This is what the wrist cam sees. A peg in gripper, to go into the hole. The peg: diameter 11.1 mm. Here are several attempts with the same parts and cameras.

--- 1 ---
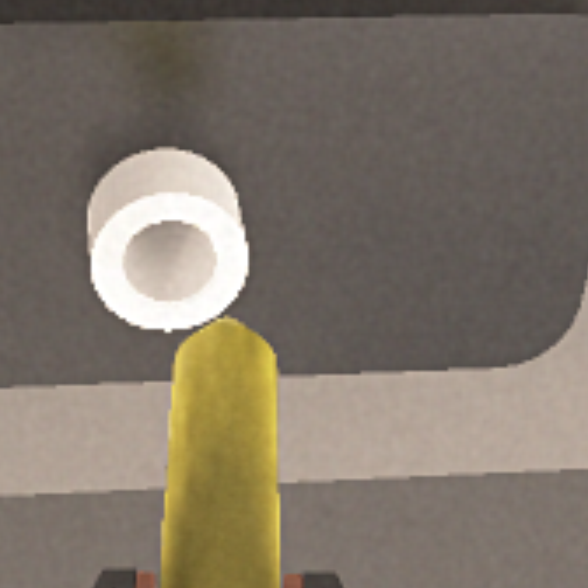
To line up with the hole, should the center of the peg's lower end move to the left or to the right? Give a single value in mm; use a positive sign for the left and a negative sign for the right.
5.1

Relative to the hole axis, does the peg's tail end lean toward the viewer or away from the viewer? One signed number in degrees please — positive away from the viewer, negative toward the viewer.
-1.1
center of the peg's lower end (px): [226, 332]
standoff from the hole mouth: 17.7 mm

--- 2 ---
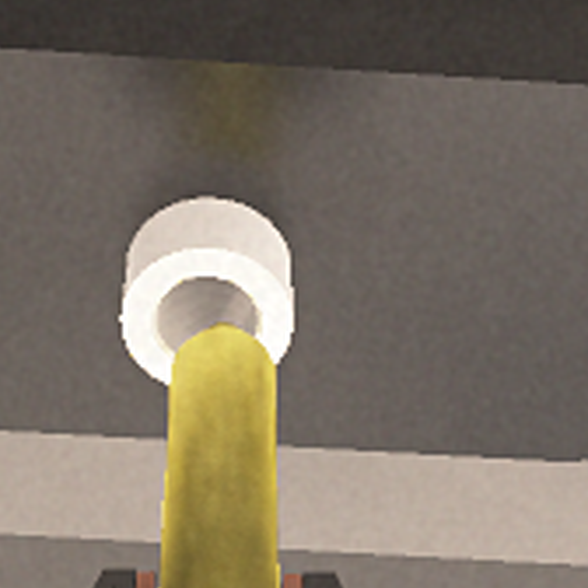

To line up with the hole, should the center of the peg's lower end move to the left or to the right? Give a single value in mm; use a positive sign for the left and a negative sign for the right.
1.9

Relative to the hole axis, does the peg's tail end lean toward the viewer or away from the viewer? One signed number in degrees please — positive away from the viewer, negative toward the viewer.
-0.6
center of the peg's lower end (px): [223, 336]
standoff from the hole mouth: 0.2 mm

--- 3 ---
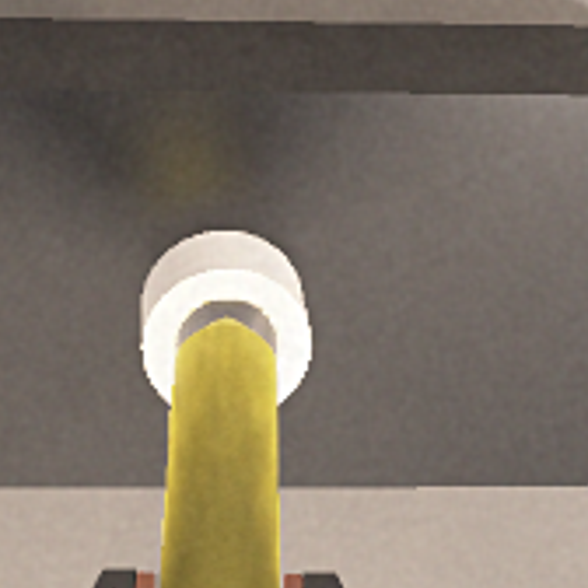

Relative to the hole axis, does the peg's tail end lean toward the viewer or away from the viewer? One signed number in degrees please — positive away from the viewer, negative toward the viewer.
7.9
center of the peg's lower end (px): [226, 332]
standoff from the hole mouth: 0.5 mm

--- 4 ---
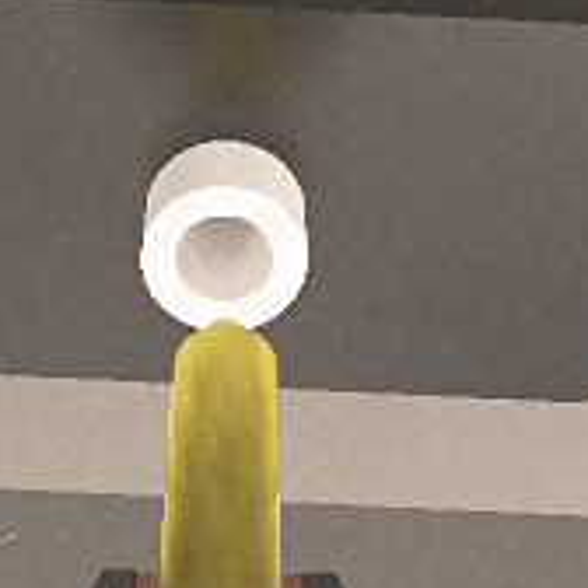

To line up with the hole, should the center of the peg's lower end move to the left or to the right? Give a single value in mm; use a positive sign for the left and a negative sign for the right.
0.5

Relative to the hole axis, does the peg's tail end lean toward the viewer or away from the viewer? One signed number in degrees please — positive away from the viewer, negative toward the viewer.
0.5
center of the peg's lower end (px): [226, 332]
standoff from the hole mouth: 10.4 mm

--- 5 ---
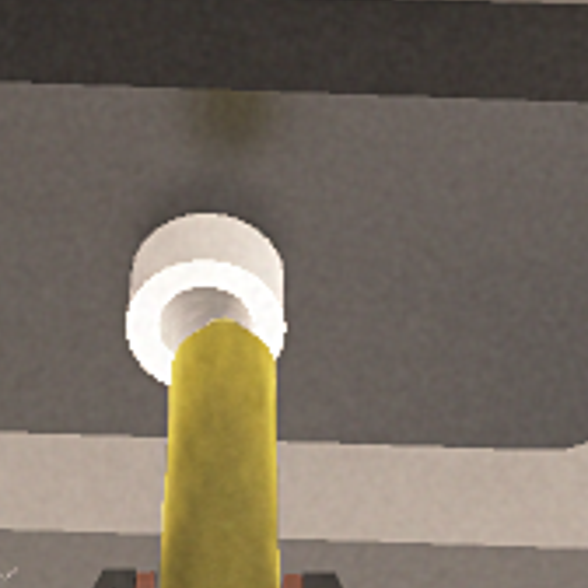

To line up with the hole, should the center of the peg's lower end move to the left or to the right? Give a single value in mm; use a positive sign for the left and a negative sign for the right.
2.1

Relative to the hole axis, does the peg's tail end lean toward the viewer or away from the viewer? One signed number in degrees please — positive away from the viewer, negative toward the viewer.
0.0
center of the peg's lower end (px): [224, 332]
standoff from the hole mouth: 10.9 mm

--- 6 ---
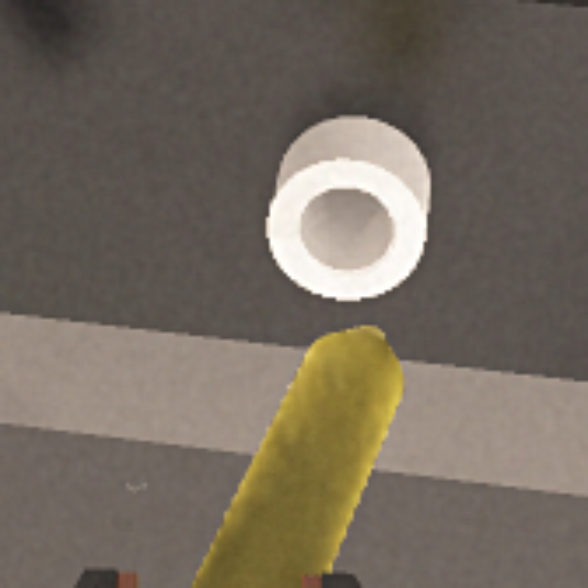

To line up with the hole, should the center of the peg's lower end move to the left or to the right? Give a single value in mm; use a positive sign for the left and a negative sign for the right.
4.7

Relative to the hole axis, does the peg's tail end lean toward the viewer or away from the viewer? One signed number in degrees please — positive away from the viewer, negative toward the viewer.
1.2
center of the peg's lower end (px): [369, 340]
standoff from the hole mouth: 21.6 mm

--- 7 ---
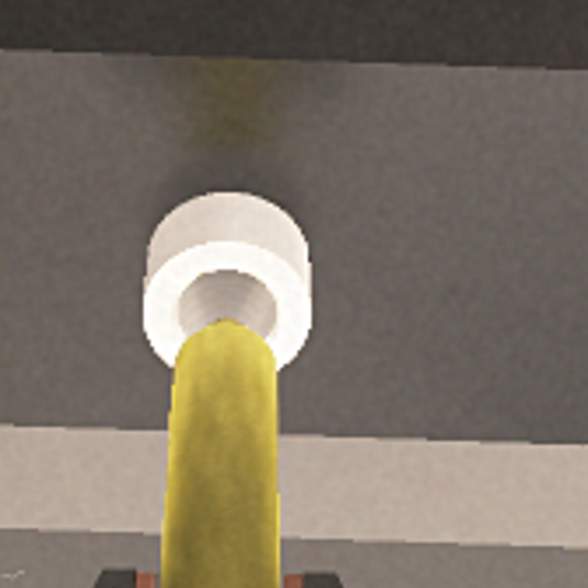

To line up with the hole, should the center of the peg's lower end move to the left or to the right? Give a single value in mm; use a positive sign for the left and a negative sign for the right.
0.0

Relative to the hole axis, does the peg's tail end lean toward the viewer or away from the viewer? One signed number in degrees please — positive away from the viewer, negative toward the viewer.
0.0
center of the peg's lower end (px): [226, 332]
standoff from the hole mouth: 3.2 mm

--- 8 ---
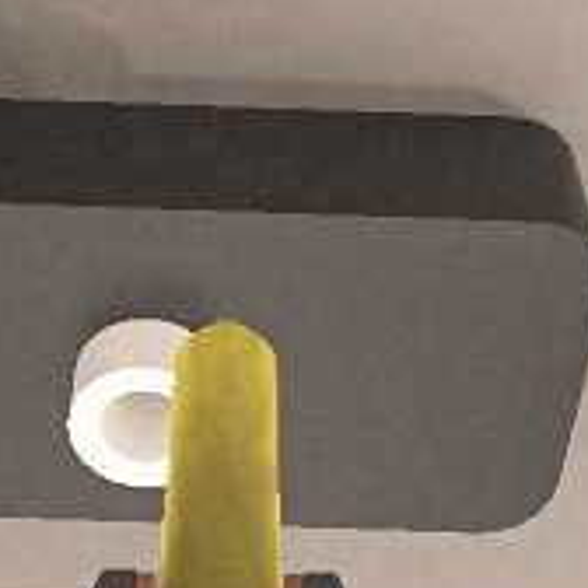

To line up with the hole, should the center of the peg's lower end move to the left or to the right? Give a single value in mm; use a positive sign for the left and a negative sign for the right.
9.0

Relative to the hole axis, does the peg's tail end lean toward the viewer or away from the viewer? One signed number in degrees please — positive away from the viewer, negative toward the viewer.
0.0
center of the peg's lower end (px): [226, 332]
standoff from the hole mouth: 9.3 mm
